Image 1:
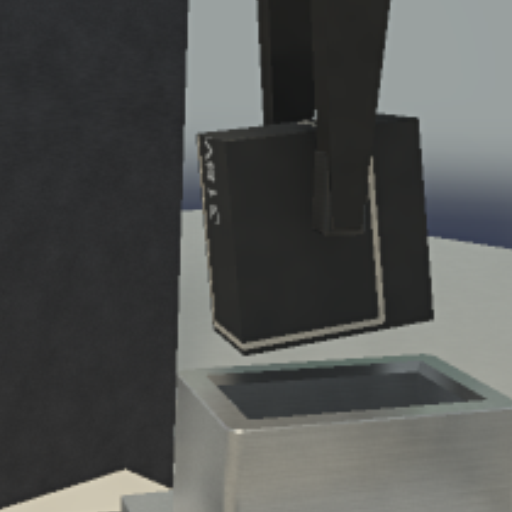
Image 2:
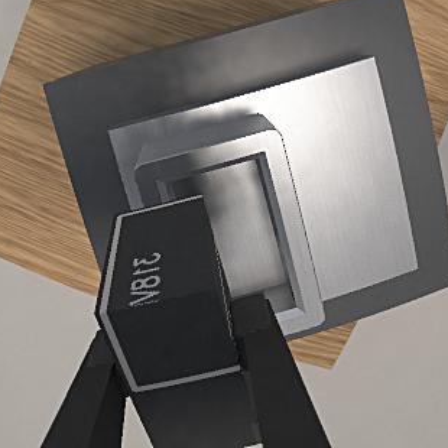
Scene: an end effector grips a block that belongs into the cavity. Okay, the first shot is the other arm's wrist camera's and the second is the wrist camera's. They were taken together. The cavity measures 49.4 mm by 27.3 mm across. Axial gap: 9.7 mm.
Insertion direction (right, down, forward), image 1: [-0.03, 1.00, 0.02]
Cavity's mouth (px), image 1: (343, 387)
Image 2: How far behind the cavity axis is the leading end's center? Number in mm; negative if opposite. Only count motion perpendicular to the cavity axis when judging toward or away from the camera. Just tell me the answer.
+1.7
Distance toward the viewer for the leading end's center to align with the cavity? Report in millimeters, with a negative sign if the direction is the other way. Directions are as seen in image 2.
+1.7
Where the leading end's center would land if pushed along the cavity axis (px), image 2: (180, 262)
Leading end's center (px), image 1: (322, 325)
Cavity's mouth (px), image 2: (234, 251)
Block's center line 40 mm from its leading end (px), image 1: (308, 153)
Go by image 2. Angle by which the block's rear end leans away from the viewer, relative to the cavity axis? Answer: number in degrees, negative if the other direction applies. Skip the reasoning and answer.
+7
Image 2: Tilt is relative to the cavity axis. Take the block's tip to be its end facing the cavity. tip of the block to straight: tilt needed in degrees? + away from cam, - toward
+7°
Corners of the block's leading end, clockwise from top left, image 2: (114, 214), (201, 192), (241, 328), (162, 347)
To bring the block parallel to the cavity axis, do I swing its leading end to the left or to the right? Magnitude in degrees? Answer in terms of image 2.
Right, 1 degree
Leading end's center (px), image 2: (180, 276)
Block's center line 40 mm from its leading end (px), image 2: (184, 368)
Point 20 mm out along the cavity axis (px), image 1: (346, 295)
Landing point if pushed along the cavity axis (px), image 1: (320, 367)
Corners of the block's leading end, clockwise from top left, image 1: (213, 330), (389, 298), (434, 320), (243, 356)
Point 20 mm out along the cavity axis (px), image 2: (240, 280)
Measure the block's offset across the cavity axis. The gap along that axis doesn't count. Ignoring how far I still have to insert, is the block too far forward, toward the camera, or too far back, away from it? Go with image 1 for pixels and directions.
It's too far back.
